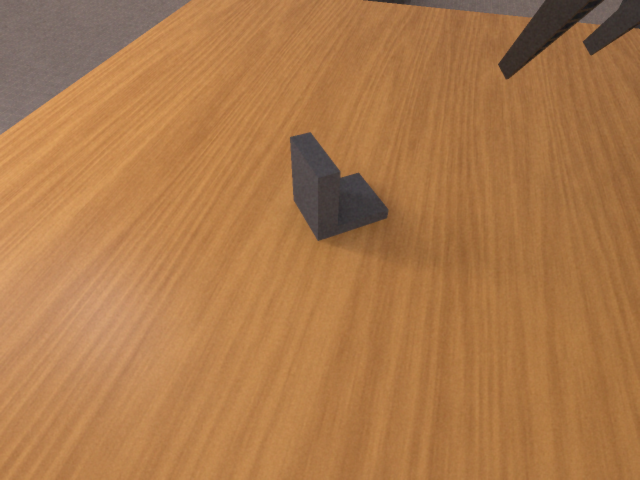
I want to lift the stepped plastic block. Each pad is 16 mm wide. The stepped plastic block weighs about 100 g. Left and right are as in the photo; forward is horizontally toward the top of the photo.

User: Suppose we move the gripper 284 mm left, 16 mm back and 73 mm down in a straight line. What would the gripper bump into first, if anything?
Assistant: Nothing
